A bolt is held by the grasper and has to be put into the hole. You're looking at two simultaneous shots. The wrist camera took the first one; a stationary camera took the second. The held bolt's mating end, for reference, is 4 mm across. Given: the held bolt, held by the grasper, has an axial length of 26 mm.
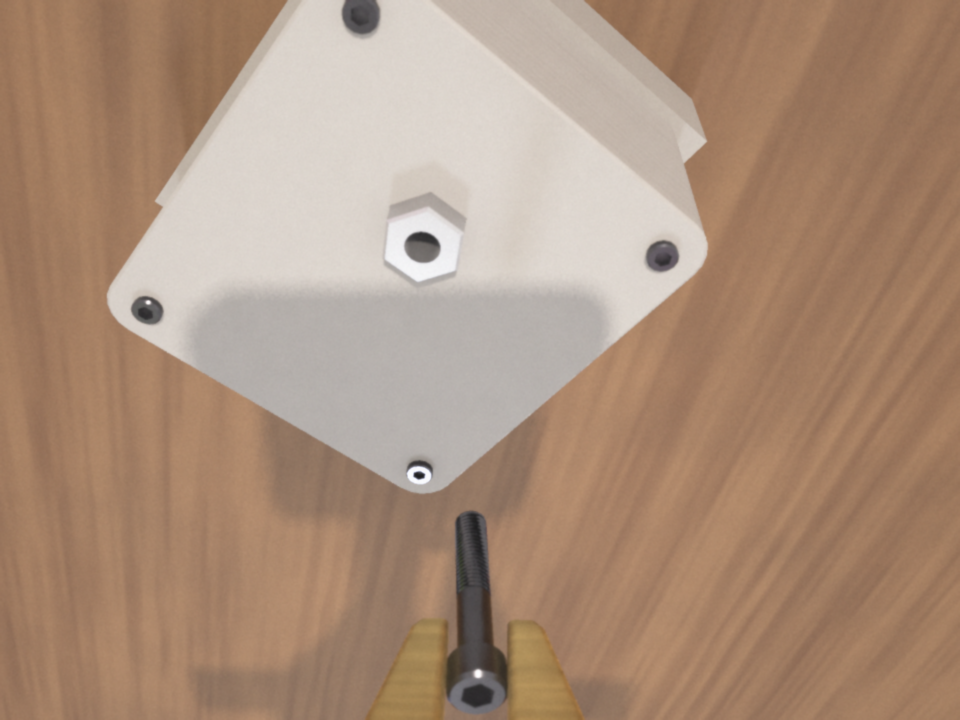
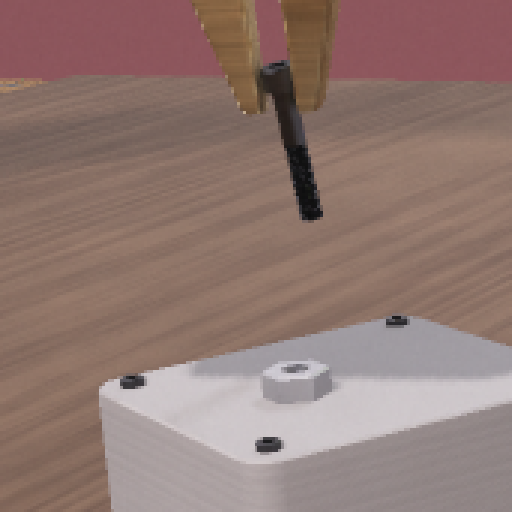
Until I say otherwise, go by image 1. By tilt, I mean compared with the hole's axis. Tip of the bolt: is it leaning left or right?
Left.
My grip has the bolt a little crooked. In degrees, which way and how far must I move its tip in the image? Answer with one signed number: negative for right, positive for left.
-4°
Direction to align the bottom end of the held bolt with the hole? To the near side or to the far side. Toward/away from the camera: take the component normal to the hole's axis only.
near side
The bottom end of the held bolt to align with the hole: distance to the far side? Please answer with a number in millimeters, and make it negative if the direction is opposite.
-27.7
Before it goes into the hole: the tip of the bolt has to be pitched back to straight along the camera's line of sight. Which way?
Toward the lens
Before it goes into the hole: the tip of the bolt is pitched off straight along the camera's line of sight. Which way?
Away from the lens
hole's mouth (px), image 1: [422, 247]
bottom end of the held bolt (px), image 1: [470, 522]
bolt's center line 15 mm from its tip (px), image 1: [474, 611]
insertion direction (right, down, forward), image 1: [0.04, -0.61, 0.79]
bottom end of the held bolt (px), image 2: [312, 217]
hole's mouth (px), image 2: [295, 368]
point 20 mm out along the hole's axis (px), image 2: [284, 242]
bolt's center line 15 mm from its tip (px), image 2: [292, 131]
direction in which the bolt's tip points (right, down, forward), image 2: [0.18, 0.91, 0.39]
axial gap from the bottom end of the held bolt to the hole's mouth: 17.5 mm
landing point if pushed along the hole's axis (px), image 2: [320, 320]
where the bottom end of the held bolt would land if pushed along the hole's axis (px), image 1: [477, 426]
